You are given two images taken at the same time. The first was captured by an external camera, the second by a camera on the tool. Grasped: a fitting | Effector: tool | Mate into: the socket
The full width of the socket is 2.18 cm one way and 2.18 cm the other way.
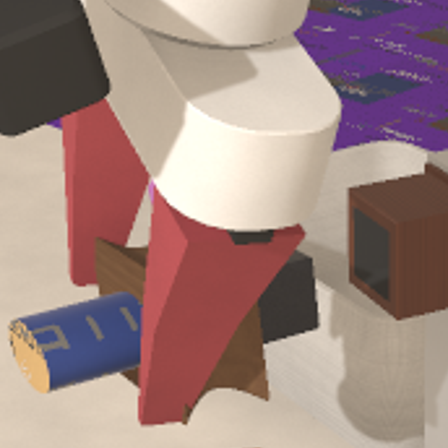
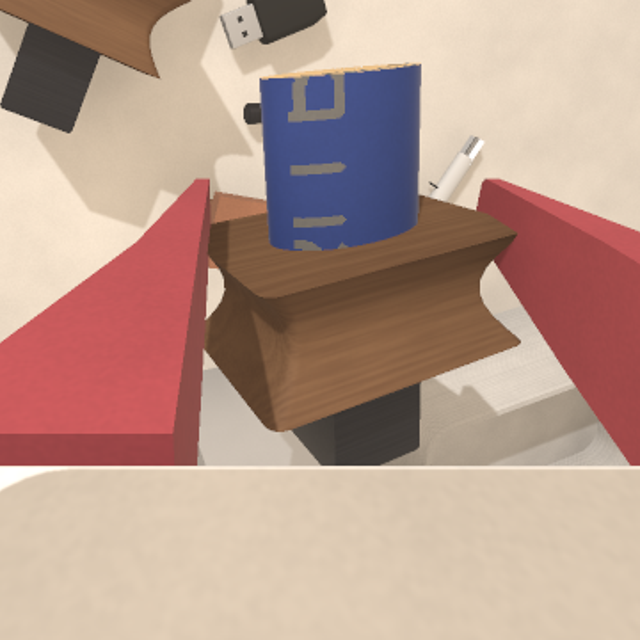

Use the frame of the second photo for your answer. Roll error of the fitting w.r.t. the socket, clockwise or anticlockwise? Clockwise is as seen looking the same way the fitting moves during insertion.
Anticlockwise
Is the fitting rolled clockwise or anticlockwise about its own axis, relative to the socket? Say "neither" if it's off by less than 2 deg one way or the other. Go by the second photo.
Anticlockwise
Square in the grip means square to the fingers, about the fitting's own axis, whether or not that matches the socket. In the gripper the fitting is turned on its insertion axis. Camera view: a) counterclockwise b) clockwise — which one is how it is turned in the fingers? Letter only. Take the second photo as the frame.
a
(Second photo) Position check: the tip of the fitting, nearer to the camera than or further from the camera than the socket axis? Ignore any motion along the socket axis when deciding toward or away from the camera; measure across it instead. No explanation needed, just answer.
Further
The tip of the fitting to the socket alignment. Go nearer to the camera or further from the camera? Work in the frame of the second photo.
Nearer
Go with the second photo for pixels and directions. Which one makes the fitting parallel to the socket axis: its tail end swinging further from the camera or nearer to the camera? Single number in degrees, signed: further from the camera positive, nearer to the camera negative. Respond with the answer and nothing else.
-0.5
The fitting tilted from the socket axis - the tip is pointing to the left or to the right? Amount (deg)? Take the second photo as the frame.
2.3 deg right
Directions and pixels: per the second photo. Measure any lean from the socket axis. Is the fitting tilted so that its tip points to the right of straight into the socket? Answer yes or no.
yes
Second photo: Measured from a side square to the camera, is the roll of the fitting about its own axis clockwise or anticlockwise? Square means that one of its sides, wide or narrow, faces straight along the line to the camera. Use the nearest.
Anticlockwise
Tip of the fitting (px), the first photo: (299, 283)
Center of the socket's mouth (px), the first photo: (371, 253)
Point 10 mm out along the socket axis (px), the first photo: (340, 260)
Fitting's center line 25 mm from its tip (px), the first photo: (219, 304)
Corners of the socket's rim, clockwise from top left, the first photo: (353, 205), (389, 231), (389, 302), (354, 274)
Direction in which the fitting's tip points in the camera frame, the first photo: [0.87, -0.25, 0.42]
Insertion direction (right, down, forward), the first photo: [0.89, -0.21, 0.40]
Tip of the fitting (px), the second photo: (349, 438)
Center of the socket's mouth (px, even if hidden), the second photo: (346, 536)
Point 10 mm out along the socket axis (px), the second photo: (347, 500)
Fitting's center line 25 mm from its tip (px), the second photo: (347, 339)
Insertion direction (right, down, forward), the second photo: [0.04, 0.95, 0.30]
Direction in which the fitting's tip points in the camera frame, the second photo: [0.08, 0.96, 0.28]
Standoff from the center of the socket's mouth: 21.3 mm
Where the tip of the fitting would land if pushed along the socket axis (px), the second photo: (346, 512)
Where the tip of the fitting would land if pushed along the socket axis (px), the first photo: (366, 268)
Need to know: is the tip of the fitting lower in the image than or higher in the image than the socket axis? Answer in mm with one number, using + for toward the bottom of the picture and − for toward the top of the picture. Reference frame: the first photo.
3.7
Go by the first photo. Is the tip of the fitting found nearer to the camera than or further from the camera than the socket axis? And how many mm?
5.4 mm further
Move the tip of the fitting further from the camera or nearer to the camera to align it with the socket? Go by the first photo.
Nearer
